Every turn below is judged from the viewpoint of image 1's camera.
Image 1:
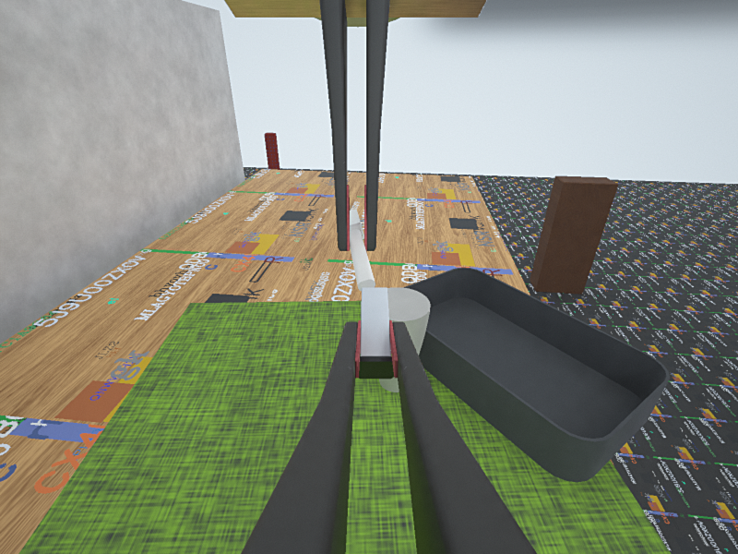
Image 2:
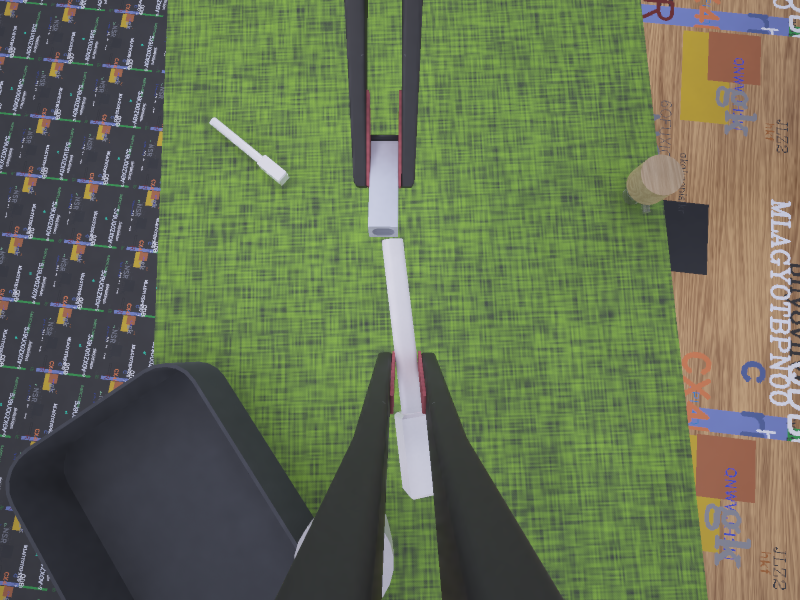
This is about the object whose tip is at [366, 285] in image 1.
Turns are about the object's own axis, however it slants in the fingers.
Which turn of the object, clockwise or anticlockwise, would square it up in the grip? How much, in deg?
Clockwise, 15°
